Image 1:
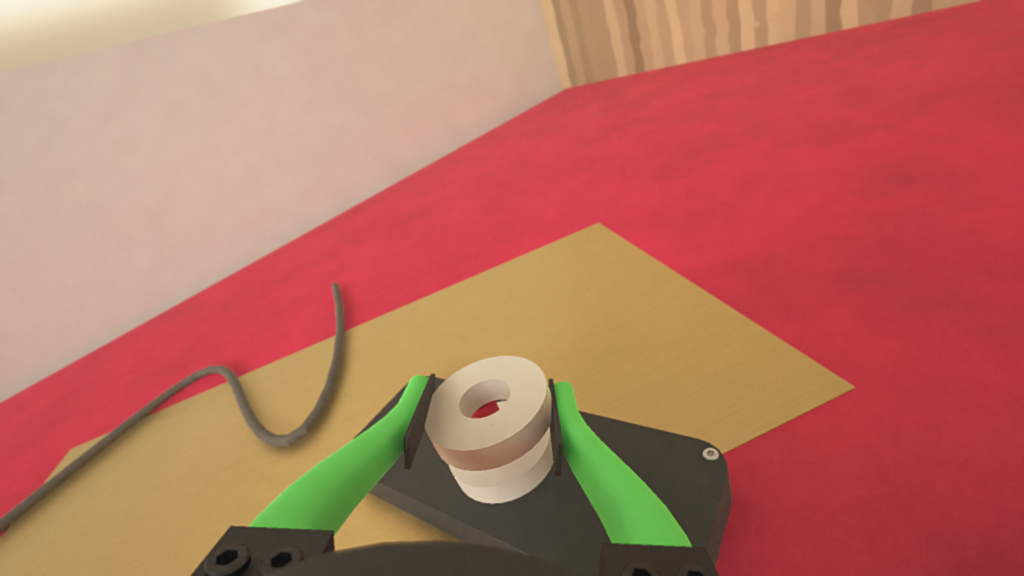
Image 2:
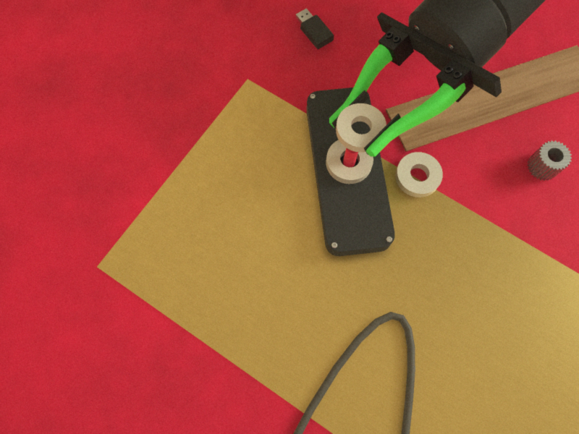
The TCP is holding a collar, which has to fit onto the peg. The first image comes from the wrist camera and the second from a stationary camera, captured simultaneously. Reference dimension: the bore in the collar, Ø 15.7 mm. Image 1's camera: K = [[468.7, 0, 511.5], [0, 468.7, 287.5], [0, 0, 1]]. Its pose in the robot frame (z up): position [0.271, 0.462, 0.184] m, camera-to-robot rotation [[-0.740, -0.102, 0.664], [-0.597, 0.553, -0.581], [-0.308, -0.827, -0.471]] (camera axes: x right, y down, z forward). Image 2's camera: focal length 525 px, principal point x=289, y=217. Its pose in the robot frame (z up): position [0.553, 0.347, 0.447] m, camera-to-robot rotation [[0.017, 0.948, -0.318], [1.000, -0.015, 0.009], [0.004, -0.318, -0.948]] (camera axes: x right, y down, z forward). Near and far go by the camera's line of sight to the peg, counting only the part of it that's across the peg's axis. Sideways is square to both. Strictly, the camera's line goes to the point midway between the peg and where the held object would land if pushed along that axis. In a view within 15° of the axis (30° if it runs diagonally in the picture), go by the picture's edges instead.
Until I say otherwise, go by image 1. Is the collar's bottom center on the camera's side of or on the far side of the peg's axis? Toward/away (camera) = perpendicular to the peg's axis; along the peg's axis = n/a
camera's side
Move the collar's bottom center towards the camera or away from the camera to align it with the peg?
away
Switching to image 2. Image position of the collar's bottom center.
x=360, y=130
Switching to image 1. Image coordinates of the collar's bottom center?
x=493, y=418
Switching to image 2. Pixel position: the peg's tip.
x=352, y=147
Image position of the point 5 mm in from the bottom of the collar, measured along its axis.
x=361, y=127
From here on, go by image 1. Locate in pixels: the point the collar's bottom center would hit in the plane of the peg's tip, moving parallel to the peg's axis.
x=496, y=424
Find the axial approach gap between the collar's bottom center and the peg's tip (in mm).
2.5
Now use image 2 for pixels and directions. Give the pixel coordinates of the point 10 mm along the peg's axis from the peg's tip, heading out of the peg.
x=354, y=141
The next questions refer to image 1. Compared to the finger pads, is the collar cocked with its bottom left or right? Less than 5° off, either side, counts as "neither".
right
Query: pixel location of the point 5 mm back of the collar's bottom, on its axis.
x=488, y=406
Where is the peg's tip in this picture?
x=478, y=399
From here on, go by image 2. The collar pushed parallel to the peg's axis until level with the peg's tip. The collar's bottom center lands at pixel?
x=359, y=131
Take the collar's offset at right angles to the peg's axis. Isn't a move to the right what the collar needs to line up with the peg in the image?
No
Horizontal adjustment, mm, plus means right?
-1.9 mm
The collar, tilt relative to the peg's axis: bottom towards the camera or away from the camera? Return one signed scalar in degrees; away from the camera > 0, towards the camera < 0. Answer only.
0
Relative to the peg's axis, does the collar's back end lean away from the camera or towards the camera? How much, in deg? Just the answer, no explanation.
0°
